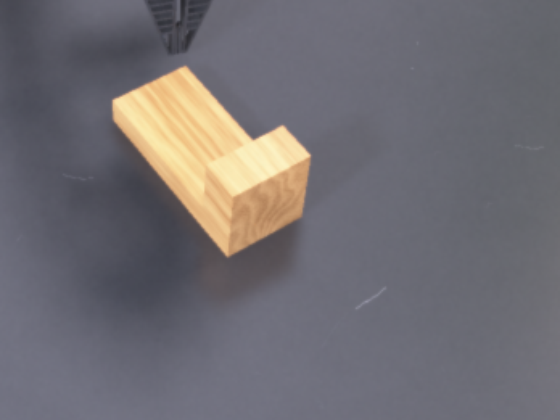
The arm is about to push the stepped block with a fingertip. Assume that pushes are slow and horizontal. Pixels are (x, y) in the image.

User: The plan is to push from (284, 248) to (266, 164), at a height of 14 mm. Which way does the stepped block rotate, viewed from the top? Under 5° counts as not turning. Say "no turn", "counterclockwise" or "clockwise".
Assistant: counterclockwise
